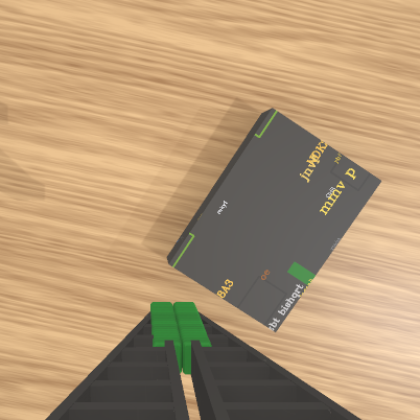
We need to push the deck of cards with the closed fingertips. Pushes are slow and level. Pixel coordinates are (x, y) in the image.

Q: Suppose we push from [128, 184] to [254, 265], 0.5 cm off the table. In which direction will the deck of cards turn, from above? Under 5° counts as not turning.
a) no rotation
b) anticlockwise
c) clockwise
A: b
